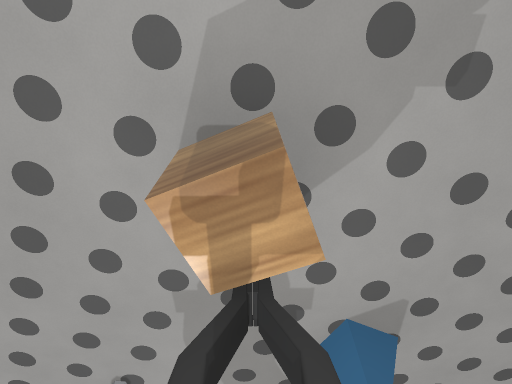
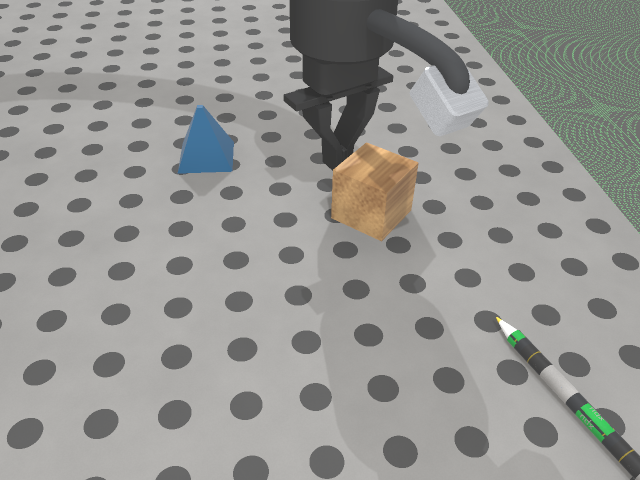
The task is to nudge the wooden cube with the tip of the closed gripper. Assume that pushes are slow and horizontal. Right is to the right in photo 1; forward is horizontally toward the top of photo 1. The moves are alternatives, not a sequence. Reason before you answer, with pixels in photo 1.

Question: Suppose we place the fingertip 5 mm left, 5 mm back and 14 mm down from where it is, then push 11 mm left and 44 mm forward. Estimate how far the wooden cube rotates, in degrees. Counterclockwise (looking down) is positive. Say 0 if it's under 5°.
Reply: Center of mass: (243, 198)
Path: (242, 262) to (217, 192)
Looking along the push, its line passes 13 mm left of the center of mass.
Pushing on the left turns it clockwise.
Answer: -23

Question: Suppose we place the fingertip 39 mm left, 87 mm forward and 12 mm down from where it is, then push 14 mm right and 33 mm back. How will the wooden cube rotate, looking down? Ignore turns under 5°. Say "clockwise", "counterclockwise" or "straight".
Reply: Center of mass: (243, 198)
Path: (147, 82) to (193, 163)
Looking along the push, its line passes 16 mm right of the center of mass.
Pushing on the right turns it counterclockwise.
Answer: counterclockwise

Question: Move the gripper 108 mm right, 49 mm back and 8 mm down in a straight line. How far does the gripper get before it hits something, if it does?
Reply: Path of the gripper's tip: (252, 274) to (427, 320)
Height above the table: 20 mm to 13 mm
Nothing is in the way.
Answer: All the way

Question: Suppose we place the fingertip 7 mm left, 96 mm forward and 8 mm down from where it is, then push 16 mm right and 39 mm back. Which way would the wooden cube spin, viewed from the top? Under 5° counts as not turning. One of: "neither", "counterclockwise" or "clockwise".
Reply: Center of mass: (243, 198)
Path: (229, 59) to (270, 161)
Looking along the push, its line passes 15 mm left of the center of mass.
Pushing on the left turns it clockwise.
Answer: clockwise

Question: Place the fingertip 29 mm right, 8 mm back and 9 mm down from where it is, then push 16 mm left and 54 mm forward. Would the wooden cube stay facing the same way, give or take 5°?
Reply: Center of mass: (243, 198)
Path: (305, 272) to (279, 183)
Looking along the push, its line passes 16 mm right of the center of mass.
Pushing on the right turns it counterclockwise.
Answer: No.
